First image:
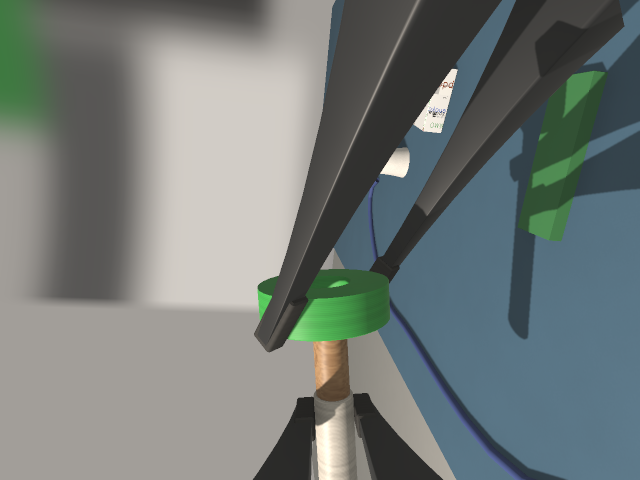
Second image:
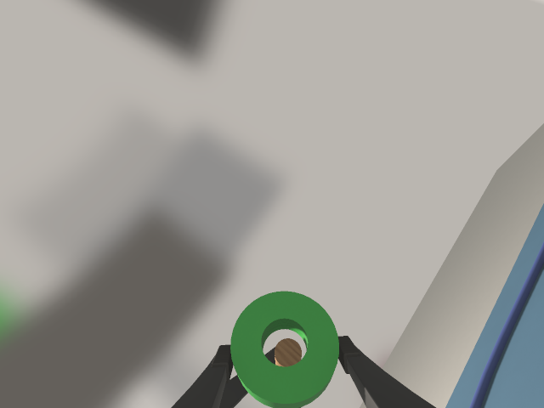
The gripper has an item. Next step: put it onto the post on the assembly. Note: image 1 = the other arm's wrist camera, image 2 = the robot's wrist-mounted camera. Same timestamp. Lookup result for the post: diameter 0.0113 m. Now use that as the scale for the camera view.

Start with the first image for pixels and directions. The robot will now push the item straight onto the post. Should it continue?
Yes. It's lined up and straight, so guide it straight on.
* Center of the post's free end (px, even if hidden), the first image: [328, 317]
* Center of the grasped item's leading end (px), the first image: [324, 317]
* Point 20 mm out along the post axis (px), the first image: [325, 257]
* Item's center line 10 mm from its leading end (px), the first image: [323, 287]
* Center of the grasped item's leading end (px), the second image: [284, 351]
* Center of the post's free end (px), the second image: [288, 352]
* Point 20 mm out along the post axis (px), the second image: [288, 335]
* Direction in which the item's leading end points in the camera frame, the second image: [0.04, 0.65, 0.76]
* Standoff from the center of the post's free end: 0.0002 m
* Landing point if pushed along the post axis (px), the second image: [284, 351]
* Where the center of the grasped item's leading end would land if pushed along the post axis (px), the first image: [324, 318]
